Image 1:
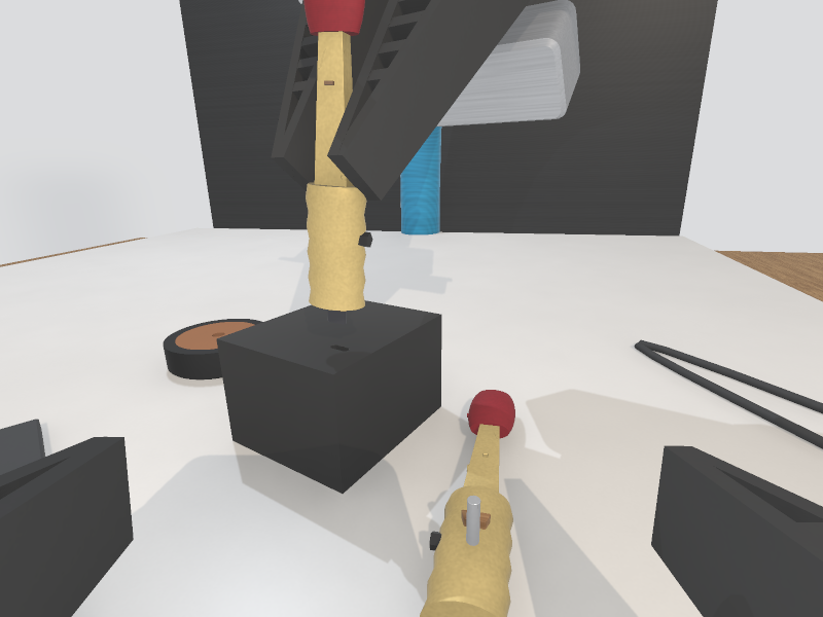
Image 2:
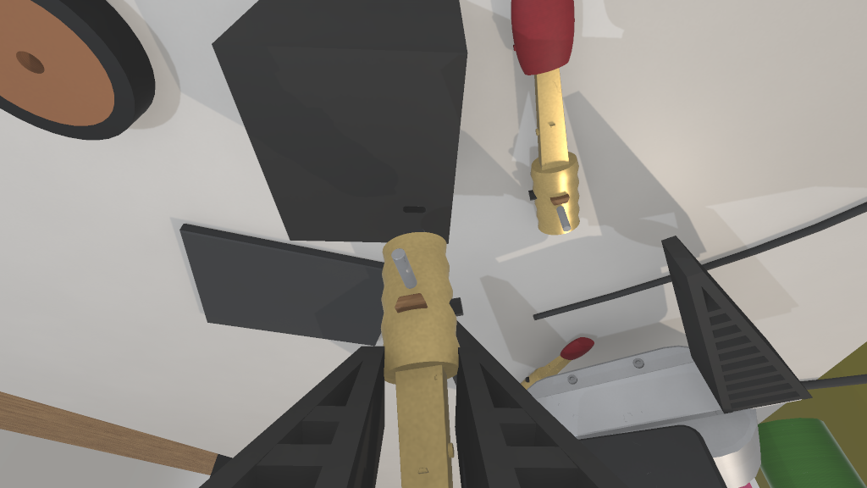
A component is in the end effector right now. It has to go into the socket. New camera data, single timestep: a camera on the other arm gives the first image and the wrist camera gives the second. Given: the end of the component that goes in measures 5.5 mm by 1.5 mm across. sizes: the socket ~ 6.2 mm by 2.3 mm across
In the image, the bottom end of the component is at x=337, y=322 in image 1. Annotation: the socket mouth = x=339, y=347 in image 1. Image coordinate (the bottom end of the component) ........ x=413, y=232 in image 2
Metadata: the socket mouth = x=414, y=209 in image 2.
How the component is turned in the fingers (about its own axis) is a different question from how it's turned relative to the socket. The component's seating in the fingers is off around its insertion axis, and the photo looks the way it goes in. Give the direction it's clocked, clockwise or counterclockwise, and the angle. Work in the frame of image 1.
counterclockwise, 13.2°
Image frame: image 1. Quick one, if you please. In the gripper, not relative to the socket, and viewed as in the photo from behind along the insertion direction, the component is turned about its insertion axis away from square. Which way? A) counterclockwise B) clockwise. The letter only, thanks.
A
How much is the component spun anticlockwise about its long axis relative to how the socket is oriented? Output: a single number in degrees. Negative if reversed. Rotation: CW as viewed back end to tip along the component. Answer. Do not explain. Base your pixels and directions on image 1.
13.2
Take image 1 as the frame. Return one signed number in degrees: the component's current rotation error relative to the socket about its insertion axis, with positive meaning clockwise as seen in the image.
-13.2
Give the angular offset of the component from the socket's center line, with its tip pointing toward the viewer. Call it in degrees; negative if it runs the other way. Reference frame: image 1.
-3.0
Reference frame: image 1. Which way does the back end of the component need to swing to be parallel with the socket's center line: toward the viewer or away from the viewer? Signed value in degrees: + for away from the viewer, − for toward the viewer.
3.0
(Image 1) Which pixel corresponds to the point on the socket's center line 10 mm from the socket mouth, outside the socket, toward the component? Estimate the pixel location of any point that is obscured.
x=337, y=313
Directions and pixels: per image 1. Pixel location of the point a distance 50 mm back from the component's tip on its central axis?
x=335, y=120
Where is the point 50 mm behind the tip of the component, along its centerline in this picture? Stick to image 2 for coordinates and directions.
x=426, y=465
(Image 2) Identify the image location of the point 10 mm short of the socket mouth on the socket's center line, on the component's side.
x=412, y=238
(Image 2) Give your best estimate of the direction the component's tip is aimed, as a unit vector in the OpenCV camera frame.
[-0.08, -0.75, 0.66]
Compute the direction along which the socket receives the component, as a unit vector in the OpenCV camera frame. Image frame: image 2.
[0.00, -0.75, 0.66]
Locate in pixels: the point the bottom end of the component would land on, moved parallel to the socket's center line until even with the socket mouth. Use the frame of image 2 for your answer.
x=414, y=210
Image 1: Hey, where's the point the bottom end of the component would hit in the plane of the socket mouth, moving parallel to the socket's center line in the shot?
x=339, y=348
